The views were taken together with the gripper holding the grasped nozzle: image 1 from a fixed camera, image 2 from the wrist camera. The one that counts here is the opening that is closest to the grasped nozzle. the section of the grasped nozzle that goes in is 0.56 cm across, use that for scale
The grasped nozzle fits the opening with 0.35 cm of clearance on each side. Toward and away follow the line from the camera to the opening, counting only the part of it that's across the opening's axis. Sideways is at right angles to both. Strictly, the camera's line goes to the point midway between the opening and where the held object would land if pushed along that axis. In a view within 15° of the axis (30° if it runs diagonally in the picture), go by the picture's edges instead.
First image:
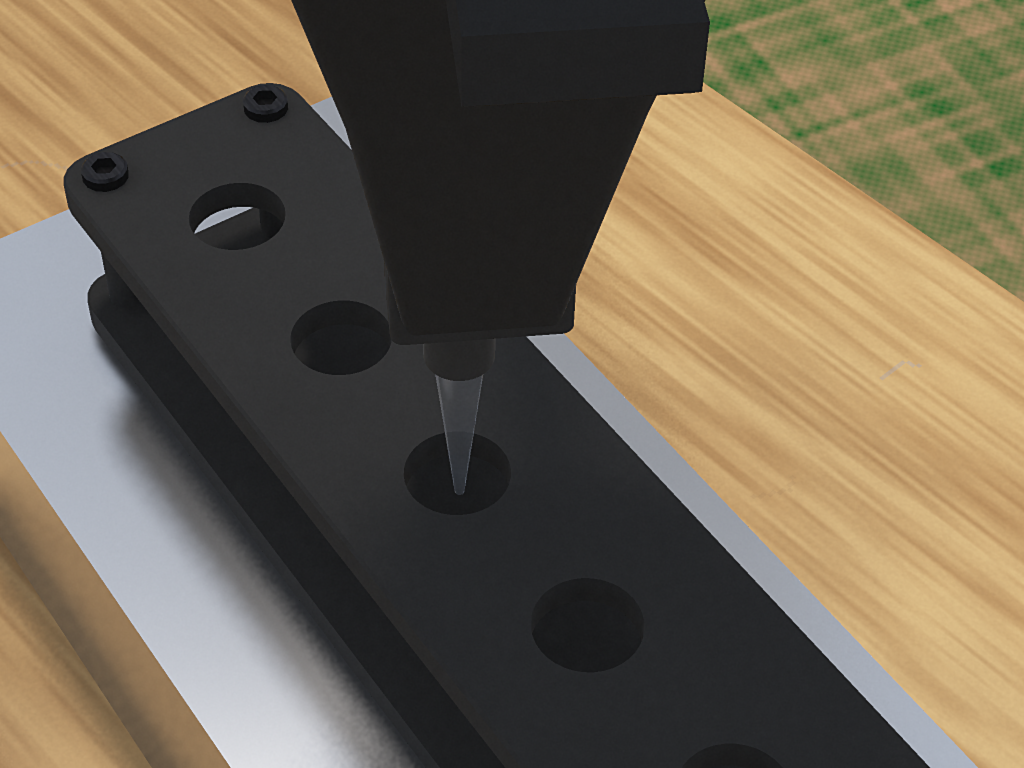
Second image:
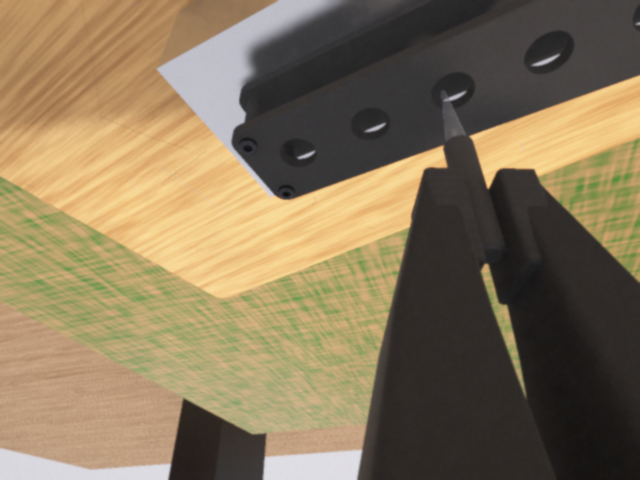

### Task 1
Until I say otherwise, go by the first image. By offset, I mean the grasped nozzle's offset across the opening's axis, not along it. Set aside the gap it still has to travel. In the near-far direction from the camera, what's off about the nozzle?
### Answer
It's too near the camera.
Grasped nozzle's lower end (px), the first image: [459, 491]
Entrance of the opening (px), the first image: [457, 472]
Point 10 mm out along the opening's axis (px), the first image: [456, 417]
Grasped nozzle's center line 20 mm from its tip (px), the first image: [459, 376]
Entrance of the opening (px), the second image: [452, 91]
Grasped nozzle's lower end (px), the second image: [443, 91]
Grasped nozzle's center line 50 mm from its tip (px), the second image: [480, 226]
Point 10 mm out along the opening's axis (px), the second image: [459, 113]
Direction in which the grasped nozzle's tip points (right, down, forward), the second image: [0.00, -0.80, 0.60]
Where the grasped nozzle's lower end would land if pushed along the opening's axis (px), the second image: [443, 91]
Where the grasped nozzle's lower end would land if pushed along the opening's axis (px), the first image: [459, 492]
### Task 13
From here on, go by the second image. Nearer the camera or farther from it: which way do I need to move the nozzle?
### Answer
Farther from it.
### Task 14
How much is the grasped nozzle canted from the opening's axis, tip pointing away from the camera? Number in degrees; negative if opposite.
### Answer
0
